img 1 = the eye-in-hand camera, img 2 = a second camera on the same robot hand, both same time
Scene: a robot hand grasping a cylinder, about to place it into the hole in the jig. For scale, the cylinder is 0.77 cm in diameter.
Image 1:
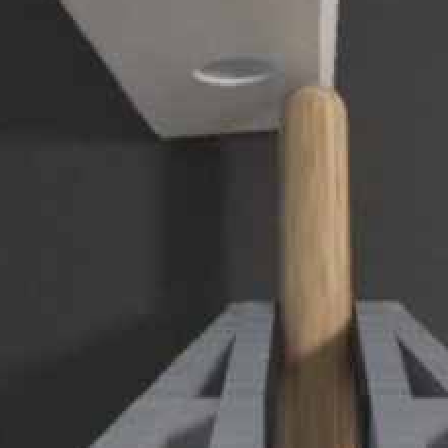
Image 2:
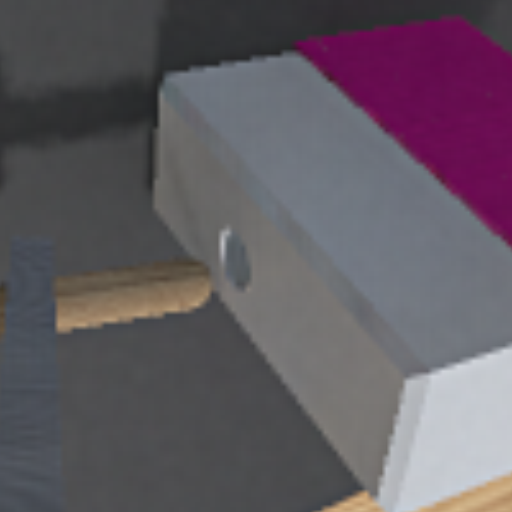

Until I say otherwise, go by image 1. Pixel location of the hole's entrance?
[236, 71]
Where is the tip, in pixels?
[312, 84]
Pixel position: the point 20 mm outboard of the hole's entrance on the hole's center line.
[247, 258]
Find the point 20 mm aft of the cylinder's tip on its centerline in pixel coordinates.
[314, 261]
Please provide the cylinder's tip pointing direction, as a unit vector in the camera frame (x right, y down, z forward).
[0.00, -0.95, 0.31]
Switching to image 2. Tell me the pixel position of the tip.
[209, 279]
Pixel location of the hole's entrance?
[235, 260]
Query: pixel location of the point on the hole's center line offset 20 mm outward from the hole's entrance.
[104, 292]
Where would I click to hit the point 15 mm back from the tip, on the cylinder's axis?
[116, 294]
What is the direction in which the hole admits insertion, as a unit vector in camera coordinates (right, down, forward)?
[0.90, -0.20, 0.39]
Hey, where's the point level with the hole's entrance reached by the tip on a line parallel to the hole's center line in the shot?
[210, 279]
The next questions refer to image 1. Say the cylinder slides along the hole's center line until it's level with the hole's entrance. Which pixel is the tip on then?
[312, 82]
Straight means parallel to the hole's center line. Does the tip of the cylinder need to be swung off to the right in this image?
No.
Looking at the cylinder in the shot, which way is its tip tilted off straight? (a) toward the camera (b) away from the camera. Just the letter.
a
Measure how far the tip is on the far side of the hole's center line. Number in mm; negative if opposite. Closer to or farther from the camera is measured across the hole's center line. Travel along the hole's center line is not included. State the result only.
6.4
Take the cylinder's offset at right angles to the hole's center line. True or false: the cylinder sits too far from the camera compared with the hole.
True
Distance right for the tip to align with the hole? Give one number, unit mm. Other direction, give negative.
-8.5
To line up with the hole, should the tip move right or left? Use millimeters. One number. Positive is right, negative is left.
-8.5
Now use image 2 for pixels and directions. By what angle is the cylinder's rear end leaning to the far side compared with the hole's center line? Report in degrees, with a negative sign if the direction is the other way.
-1
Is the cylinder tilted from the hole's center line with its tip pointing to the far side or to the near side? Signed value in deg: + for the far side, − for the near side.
1
